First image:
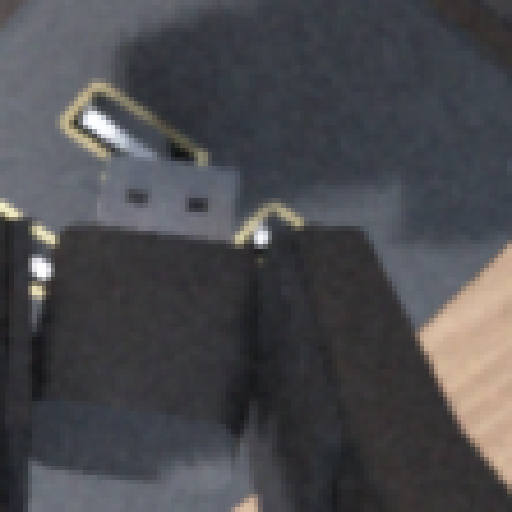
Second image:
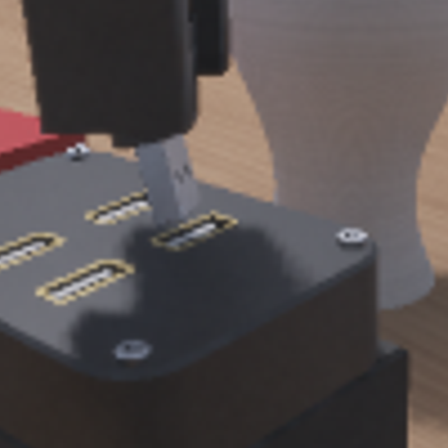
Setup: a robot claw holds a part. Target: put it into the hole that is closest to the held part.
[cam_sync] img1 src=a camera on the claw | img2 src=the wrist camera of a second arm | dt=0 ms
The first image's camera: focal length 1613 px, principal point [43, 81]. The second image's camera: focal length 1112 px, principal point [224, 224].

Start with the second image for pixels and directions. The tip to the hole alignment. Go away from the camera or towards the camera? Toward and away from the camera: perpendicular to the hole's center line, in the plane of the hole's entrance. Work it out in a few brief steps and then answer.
The second image: tip at [179, 214], hole at [195, 231]
The first image: tip at [172, 178], hole at [133, 141]
Let g be the gap along the axis, d the offset away from the second image's camera, and s the offset to the right in the second image
s ≈ -2.2 mm
In the second image it looks 2.8 mm out along the axis: 0.92 g + 0.4 d = 2.8
In the first image it looks 3.1 mm across the axis (right is positive): -1.0 d - 0.06 s = 3.1
Solving: g = 4.3 mm, d = -3.0 mm
Final answer: away

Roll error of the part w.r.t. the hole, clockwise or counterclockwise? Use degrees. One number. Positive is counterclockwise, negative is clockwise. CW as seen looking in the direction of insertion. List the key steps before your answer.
Across its tip, its midline runs from [164, 217] to [193, 211]
Matched to the hole, that would run from [169, 214] to [188, 213]
So it's rolled about 35° counterclockwise
Final answer: +35

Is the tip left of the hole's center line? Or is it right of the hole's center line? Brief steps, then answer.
Tip at [179, 214], hole at [195, 231]
Gap along the axis ≈ 4.3 mm
Pushed straight in, it lands at [181, 240]
Its miss has a component of 14.6 px left
Scale that way ≈ 6.65 px/mm
Offset = 14.6 / 6.65 = 2.2 mm
Final answer: left

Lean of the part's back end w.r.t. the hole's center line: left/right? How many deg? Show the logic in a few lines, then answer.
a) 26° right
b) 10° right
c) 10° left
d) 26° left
Tip at [179, 214]
10 mm back along its center line: [161, 148]
If it were straight, that would be at [173, 150]
The difference has a component of 12.6 px left
At about 6.9 px/mm, that's 12.6 / 6.9 = 1.8 mm
Its back end leans asin(1.8 / 10) = 10° that way, so its tip points right
Final answer: c

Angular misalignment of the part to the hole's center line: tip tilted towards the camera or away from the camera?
towards

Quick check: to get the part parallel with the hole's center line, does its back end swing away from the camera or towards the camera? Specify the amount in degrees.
towards, 12°

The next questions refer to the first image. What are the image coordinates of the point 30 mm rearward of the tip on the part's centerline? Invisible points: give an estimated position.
[131, 431]

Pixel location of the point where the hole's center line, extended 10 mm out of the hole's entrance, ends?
[139, 193]

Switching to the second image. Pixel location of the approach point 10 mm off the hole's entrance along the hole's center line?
[190, 169]

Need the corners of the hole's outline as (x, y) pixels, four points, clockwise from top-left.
[154, 240], [212, 215], [234, 222], [176, 249]

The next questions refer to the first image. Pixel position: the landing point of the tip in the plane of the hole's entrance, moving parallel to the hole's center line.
[168, 156]
